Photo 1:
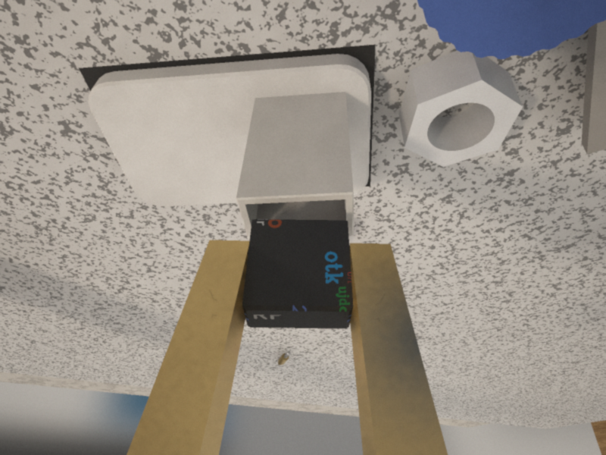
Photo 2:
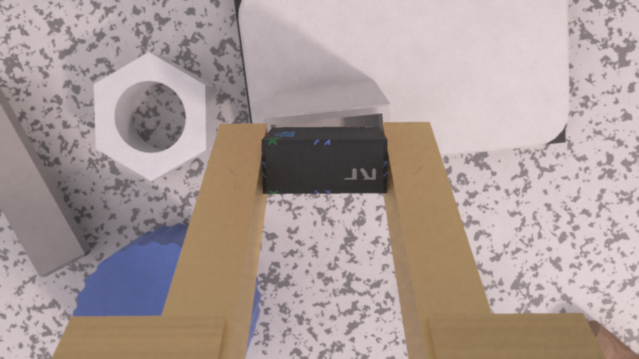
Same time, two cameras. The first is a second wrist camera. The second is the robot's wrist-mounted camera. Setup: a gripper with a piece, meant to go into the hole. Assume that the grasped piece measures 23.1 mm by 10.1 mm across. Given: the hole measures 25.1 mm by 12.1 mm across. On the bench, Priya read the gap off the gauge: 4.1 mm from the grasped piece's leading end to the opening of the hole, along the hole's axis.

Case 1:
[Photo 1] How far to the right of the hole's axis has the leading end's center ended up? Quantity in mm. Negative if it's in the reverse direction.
0.8
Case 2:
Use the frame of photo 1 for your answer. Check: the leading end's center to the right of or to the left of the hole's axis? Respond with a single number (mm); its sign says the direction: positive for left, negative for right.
-0.8
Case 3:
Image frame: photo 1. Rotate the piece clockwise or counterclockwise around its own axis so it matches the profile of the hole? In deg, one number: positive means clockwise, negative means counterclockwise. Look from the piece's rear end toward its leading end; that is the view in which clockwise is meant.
-5
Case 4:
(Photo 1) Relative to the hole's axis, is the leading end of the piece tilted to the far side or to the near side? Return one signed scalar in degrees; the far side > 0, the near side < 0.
-4
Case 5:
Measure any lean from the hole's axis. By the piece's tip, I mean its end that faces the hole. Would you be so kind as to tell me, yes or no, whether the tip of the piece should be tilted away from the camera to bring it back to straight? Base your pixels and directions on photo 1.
Yes
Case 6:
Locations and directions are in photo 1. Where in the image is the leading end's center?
[300, 230]
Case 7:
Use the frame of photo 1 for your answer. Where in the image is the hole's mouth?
[297, 218]
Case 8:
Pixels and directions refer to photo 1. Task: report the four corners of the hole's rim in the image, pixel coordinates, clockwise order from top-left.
[245, 204], [345, 199], [346, 232], [253, 235]
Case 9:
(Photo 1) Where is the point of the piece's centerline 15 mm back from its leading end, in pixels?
[298, 282]
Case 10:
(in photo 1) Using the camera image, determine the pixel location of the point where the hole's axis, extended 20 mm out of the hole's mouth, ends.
[294, 283]
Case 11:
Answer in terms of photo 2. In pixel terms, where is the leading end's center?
[325, 149]
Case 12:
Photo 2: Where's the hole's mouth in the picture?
[329, 145]
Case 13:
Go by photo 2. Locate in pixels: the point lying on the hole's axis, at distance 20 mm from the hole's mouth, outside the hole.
[329, 166]
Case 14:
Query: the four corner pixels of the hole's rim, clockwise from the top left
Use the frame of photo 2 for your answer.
[270, 124], [382, 113], [386, 165], [277, 176]
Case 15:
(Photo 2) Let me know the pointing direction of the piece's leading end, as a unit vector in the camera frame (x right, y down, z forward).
[0.02, -0.18, 0.98]
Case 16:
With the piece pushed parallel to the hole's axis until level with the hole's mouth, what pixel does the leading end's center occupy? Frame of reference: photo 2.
[325, 145]
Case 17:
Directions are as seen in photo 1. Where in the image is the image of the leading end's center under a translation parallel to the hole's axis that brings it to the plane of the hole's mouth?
[300, 218]
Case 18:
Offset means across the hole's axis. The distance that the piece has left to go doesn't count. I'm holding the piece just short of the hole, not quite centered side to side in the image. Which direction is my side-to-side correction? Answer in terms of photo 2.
Rightward.
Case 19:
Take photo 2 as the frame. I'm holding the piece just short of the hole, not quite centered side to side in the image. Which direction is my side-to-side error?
Leftward.
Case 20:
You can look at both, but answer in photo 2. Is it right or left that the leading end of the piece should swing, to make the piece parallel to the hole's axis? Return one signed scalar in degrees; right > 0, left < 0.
-1
